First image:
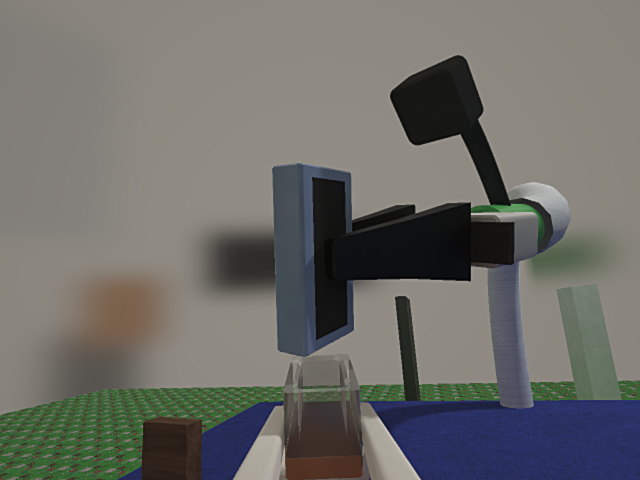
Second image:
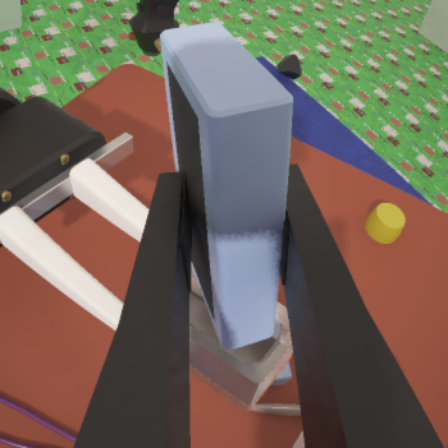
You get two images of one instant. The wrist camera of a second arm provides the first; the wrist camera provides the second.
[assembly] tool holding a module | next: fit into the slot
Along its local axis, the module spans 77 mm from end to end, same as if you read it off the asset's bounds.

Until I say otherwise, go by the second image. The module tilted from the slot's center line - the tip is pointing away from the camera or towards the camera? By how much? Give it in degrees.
Towards, 3.0°
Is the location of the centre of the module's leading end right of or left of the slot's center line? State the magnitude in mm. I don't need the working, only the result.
Right, 2.6 mm
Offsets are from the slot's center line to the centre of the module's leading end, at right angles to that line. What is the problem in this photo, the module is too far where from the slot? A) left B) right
B
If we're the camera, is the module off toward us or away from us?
toward us
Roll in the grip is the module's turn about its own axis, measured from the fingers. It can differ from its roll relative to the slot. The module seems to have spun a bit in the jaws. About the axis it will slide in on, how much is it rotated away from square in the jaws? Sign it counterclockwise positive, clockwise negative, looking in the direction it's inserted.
15.7°
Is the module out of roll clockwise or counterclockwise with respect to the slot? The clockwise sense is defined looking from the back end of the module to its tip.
Clockwise
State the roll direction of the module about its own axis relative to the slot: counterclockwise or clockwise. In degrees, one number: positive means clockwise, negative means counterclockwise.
34.5
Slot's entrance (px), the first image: [320, 370]
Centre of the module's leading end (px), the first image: [318, 340]
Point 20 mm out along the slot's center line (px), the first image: [319, 324]
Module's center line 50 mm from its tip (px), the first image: [316, 230]
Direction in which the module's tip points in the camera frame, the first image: [0.02, 1.00, 0.06]
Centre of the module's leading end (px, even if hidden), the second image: [226, 290]
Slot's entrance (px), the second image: [216, 306]
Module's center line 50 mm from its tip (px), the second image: [221, 163]
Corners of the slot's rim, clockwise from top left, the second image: [146, 287], [183, 254], [288, 323], [255, 365]
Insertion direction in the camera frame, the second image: [-0.04, 0.78, 0.62]
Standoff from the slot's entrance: 12.6 mm
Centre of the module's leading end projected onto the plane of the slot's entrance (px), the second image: [223, 310]
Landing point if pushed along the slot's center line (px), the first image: [319, 368]
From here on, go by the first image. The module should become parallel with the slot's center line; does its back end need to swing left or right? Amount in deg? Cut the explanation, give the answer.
Left, 0.6°
